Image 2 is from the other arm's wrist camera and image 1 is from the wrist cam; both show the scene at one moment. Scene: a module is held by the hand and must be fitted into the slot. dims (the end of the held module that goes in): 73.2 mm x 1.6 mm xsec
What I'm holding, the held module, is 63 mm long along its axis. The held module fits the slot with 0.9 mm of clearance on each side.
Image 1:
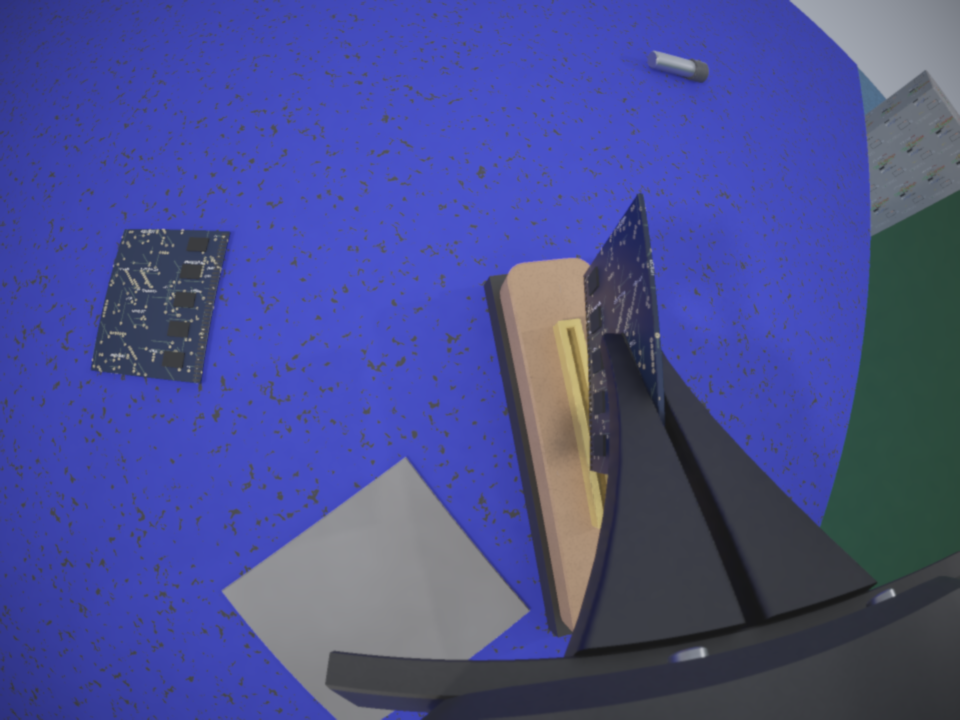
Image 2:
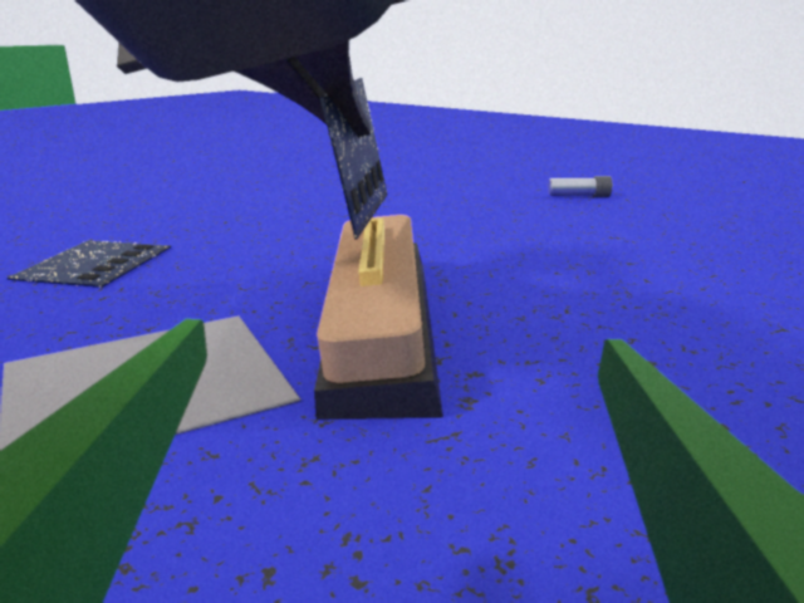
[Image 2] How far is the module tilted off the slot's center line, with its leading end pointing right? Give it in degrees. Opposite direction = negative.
6

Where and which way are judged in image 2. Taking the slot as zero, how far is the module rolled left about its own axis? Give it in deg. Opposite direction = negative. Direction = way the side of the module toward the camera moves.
11

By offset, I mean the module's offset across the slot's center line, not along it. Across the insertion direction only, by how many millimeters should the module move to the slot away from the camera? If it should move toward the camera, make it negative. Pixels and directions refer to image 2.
-19 mm

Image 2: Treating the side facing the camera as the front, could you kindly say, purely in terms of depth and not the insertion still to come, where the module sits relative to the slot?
Behind it
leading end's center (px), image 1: (589, 370)
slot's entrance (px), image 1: (591, 422)
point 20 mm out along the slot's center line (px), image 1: (612, 418)
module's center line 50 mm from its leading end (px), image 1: (637, 340)
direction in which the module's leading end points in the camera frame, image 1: [-0.03, 0.18, 0.98]
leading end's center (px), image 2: (373, 215)
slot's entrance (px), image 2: (372, 241)
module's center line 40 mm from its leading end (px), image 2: (354, 135)
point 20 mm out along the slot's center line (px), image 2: (367, 200)
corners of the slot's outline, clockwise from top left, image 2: (371, 220), (377, 219), (373, 267), (366, 267)
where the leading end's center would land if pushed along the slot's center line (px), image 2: (374, 229)
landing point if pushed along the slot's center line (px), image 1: (582, 373)
